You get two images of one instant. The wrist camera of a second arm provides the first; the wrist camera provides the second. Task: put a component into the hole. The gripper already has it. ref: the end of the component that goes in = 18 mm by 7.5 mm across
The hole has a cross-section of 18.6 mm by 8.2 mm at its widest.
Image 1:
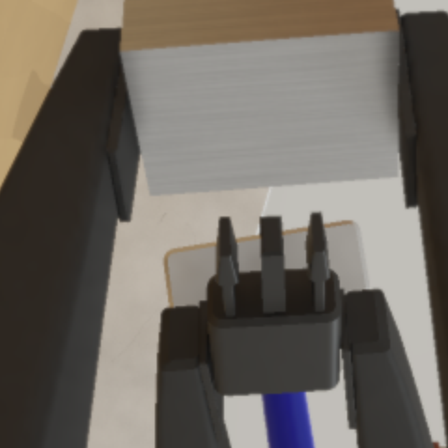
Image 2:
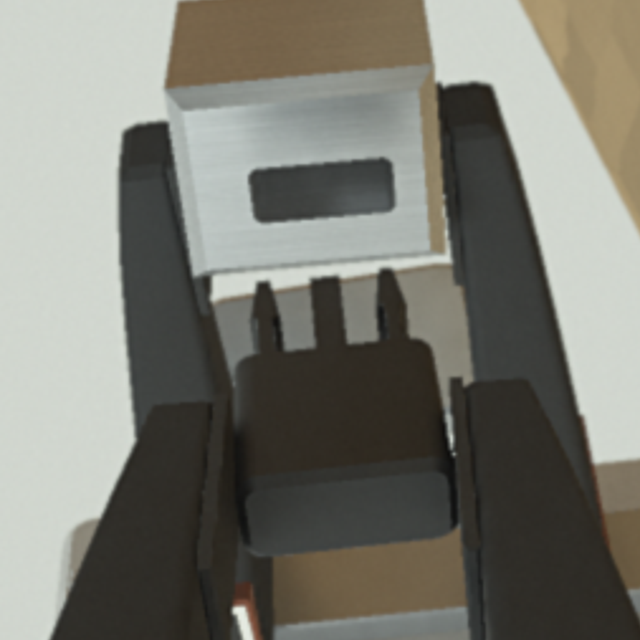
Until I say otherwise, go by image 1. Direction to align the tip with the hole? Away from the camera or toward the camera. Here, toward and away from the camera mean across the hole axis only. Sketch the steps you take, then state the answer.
Tip at [271, 233], hole at [261, 127]
Gap along the axis ≈ 22.0 mm
Pushed straight in, it lands at [261, 141]
Its miss has a component of 14.0 px toward the camera
Scale that way ≈ 5.34 px/mm
Offset = 14.0 / 5.34 = 2.6 mm
=> Away

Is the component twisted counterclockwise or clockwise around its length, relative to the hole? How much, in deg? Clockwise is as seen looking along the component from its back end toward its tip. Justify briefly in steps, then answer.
Across its tip, its midline runs from [219, 236] to [323, 231]
Matched to the hole, that would run from [219, 236] to [323, 231]
So it's rolled about 0°
=> 0 deg

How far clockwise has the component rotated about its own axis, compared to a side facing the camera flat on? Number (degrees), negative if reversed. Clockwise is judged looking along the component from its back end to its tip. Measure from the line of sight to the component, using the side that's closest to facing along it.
1
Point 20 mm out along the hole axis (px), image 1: [270, 212]
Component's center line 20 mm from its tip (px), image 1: [274, 306]
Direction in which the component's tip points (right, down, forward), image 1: [-0.01, -0.75, -0.66]
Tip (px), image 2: [327, 300]
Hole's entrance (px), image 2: [322, 190]
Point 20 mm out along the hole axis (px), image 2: [324, 273]
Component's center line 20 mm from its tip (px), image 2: [337, 399]
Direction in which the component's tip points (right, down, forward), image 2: [-0.05, -0.54, 0.84]
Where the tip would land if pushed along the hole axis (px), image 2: [324, 208]
